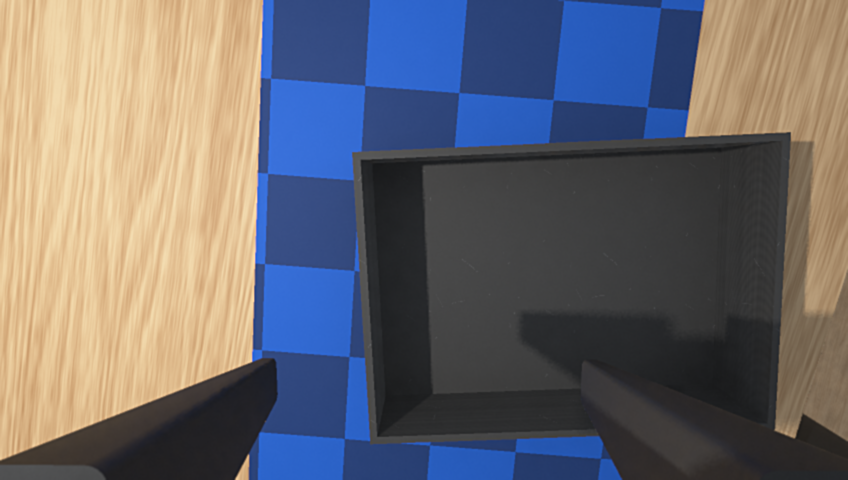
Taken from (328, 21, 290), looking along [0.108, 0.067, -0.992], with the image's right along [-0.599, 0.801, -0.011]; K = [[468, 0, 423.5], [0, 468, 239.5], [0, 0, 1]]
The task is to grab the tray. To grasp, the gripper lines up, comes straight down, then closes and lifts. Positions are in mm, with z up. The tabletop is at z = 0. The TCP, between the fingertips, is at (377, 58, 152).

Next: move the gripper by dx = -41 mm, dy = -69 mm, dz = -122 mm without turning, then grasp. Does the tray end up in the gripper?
No

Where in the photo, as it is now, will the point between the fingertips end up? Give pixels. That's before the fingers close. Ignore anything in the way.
(372, 155)

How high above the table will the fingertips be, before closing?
30 mm

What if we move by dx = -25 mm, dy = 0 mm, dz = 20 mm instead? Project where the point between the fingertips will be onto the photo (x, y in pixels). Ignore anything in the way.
(486, 338)

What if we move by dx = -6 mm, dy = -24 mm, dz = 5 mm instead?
(374, 325)

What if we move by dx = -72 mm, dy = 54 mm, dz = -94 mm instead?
(601, 251)
